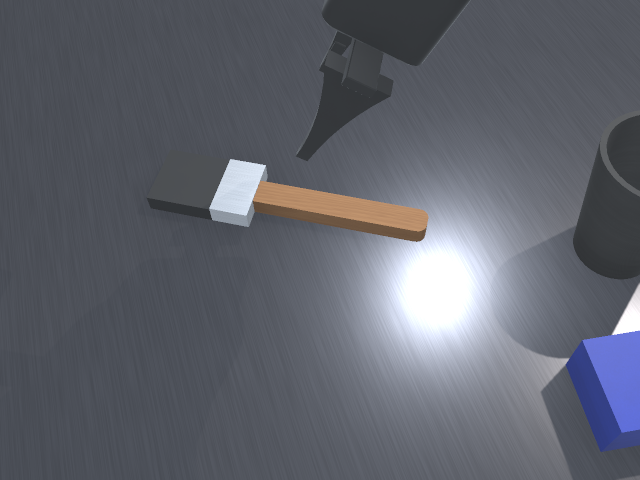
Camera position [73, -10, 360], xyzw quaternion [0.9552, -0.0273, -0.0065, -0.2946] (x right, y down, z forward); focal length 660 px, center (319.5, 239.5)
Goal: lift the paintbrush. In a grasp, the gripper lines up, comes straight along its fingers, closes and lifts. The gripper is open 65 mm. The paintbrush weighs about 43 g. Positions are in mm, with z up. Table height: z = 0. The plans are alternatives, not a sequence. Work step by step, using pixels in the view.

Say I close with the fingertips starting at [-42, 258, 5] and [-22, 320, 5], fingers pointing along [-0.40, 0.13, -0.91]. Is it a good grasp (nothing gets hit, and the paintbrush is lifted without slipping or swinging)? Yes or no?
Open fingertips: [144, 218] and [180, 148]
Their height above the table: 5 mm
Way in: clear.
The fingers overlap it by 9 mm from their tips.
Width at the pads: 44 mm
Once gripped, the pads press on it head-on.
Weight: about 43 g
Center of mass: [262, 196]
The pads can hold that.
Answer: Yes

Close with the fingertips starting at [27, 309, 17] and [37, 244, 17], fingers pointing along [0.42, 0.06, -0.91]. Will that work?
Open fingertips: [246, 144] and [259, 217]
Their height above the table: 17 mm
Way in: clear.
Between the pads: nothing. They close 2 mm short of it.
Answer: No.

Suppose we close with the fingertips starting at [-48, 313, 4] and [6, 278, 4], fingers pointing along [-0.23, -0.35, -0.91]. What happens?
Open fingertips: [144, 157] and [217, 192]
Their height above the table: 4 mm
Way in: a finger hits the paintbrush at [222, 177].
Answer: A finger hits the paintbrush on the way in.

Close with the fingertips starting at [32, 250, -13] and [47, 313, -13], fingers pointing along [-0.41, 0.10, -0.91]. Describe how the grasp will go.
Open fingertips: [257, 237] and [277, 166]
Their height above the table: -13 mm
Way in: a finger hits the table at [288, 156].
Answer: A finger hits the table on the way in.

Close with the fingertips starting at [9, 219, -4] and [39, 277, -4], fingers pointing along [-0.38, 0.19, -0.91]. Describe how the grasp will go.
Open fingertips: [220, 270] and [265, 197]
Their height above the table: -4 mm
Way in: a finger hits the paintbrush at [277, 188].
Answer: A finger hits the paintbrush on the way in.
